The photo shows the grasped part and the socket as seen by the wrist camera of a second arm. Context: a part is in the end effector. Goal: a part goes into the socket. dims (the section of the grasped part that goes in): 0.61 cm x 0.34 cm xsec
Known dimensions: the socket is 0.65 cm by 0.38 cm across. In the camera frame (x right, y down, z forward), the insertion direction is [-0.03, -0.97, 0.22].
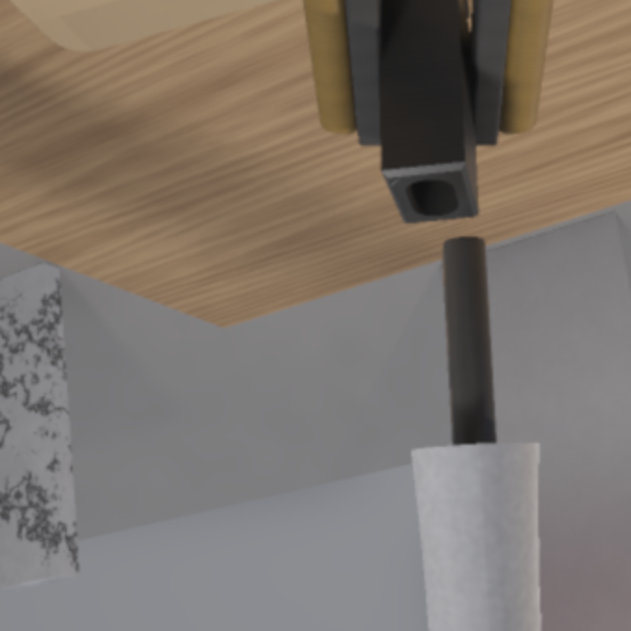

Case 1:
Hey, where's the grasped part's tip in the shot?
(463, 245)

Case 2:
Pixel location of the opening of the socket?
(432, 198)

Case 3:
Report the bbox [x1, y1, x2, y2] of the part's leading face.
[441, 235, 485, 254]

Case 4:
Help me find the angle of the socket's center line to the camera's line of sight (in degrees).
64°

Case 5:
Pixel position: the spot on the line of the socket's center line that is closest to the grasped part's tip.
(433, 234)

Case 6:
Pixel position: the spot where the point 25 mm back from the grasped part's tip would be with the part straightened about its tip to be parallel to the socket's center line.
(476, 559)

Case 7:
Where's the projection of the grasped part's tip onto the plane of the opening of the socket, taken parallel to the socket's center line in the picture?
(461, 210)

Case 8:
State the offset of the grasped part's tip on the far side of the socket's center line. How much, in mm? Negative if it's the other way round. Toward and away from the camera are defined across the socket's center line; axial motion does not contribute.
2.3

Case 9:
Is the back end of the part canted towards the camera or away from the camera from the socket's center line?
Away

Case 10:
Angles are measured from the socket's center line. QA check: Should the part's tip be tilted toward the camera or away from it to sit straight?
The tip should be tilted 10° away from the camera.

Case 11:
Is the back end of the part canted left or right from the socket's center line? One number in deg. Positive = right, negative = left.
1

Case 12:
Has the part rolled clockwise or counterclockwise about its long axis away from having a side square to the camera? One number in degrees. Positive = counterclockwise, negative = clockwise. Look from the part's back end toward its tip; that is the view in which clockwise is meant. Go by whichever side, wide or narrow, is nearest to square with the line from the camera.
-4

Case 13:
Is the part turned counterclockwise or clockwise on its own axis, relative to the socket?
Clockwise
